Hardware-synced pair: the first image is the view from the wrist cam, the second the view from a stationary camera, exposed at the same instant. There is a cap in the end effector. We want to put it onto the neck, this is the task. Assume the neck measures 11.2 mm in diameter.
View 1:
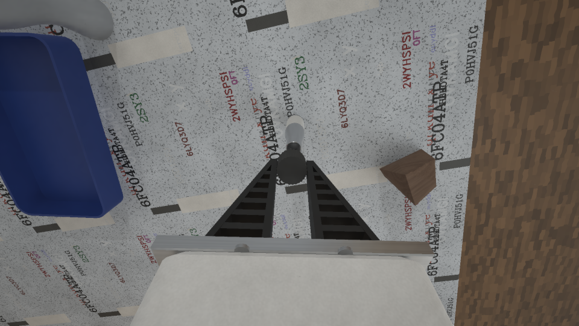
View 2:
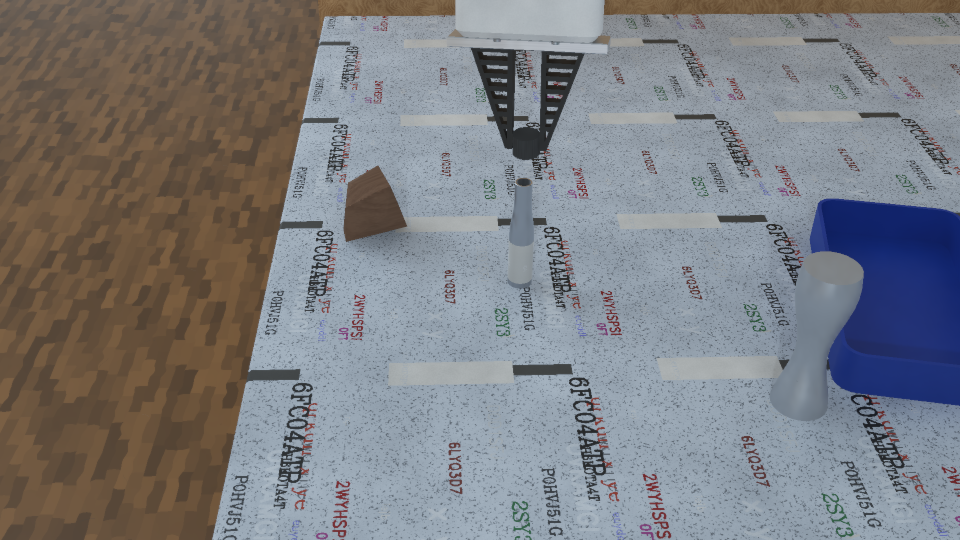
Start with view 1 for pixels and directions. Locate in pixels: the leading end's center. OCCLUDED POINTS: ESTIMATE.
[291, 162]

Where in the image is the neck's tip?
[293, 149]

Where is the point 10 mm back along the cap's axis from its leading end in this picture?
[291, 168]

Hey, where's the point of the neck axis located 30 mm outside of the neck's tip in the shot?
[292, 167]

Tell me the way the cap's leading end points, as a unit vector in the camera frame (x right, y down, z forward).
[0.00, -0.36, 0.93]

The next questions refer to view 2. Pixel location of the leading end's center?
[526, 152]

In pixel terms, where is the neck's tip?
[523, 182]

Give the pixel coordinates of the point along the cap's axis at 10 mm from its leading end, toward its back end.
[526, 138]

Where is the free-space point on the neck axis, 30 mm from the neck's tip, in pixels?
[525, 139]

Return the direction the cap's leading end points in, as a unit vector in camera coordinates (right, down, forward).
[0.04, 0.79, 0.61]

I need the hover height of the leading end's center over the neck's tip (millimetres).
20.5

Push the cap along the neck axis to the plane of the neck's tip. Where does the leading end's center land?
[525, 181]

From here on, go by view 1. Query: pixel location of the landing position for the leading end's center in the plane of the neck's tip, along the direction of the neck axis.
[292, 150]

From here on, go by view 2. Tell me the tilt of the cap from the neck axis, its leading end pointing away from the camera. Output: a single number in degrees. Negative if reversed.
1.8

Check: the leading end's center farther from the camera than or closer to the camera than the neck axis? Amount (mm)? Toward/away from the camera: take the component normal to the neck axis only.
0.7 mm farther

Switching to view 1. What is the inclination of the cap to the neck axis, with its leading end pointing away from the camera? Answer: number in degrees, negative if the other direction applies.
2.2

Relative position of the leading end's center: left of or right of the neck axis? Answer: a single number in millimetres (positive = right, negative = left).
-0.6

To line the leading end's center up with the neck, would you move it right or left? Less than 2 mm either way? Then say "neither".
neither
